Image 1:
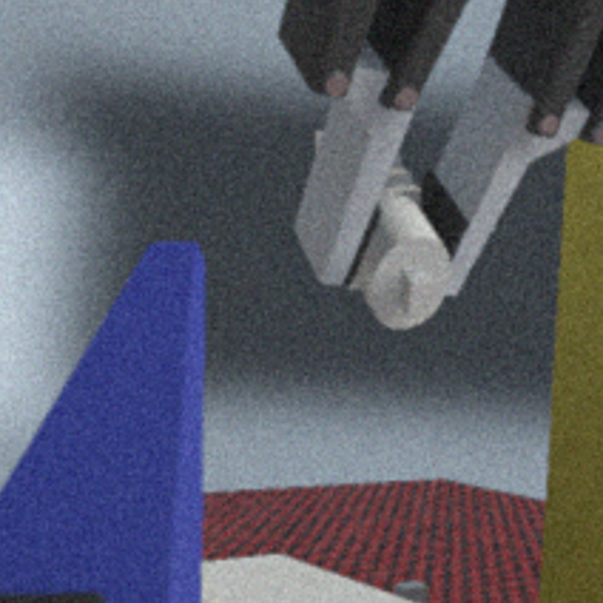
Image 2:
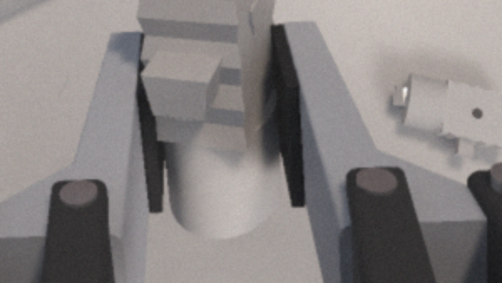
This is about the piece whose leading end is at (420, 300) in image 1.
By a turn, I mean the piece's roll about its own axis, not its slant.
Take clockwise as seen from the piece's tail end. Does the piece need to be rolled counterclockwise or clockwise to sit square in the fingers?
counterclockwise
